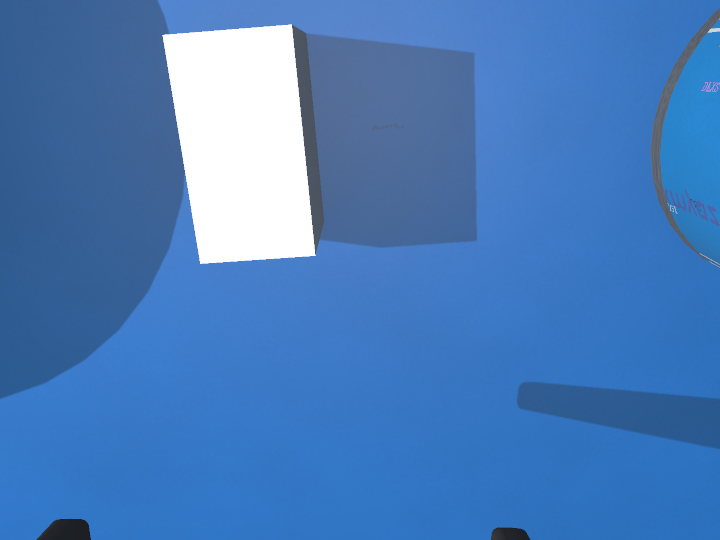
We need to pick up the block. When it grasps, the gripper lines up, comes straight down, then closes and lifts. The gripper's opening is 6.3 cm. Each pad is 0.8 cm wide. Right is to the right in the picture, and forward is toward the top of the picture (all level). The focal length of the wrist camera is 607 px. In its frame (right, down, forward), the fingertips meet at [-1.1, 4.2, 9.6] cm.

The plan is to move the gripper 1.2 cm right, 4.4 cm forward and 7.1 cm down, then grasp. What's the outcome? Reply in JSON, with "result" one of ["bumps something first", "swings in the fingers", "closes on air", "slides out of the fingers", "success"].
{"result": "bumps something first"}
